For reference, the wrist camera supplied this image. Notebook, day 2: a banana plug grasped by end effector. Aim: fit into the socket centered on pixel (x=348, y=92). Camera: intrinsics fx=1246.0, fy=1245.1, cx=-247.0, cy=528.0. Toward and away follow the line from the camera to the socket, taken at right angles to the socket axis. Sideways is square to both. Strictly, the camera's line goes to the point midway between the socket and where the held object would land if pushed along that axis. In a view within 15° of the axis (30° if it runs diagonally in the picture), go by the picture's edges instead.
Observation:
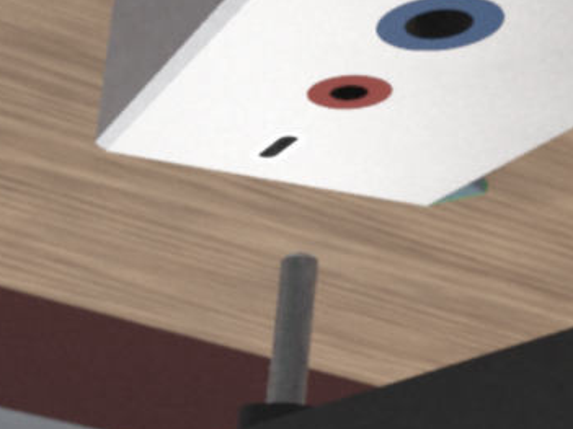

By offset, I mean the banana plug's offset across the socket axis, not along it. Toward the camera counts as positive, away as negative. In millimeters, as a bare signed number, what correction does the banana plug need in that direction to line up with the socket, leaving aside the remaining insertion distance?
-7.7
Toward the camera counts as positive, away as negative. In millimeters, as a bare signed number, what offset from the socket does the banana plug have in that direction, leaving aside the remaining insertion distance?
7.7
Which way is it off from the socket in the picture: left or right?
Left
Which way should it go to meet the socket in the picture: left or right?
Right
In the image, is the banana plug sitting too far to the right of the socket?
No
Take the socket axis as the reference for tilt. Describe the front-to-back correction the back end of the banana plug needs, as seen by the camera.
Leaning toward the camera
